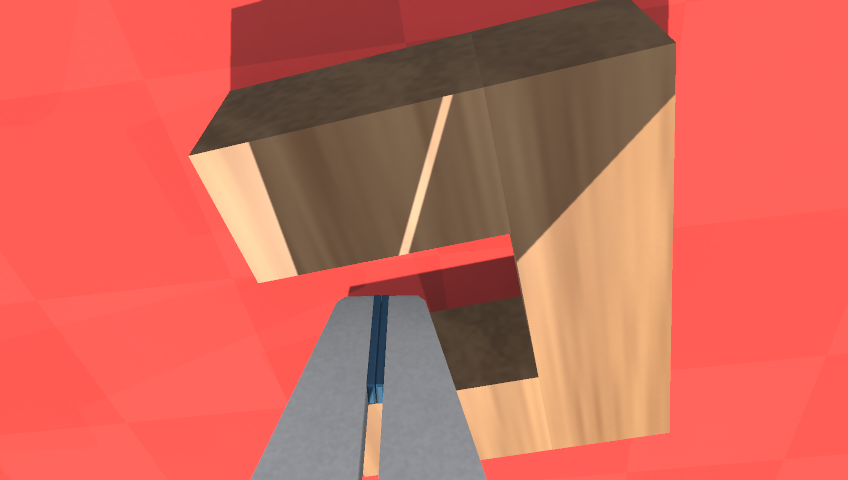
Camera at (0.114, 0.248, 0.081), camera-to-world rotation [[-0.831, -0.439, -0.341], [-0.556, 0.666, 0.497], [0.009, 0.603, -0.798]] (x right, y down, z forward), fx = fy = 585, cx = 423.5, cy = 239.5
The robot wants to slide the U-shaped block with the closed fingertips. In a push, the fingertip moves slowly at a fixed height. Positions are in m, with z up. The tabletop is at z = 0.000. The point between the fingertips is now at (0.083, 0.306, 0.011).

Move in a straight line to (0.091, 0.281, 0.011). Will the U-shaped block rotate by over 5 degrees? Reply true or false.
true
